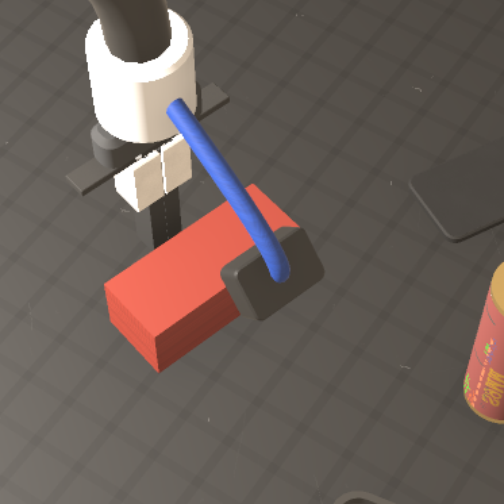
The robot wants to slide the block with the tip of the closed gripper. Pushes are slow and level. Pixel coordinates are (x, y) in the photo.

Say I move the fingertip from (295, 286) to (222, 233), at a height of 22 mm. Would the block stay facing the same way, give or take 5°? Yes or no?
No
